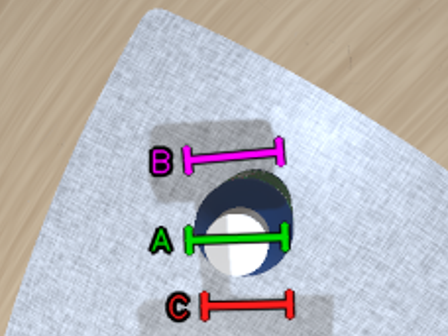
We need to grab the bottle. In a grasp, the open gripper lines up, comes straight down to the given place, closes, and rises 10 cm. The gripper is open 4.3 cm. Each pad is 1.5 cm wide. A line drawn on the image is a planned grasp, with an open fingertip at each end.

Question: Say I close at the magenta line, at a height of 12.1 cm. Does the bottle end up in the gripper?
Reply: No
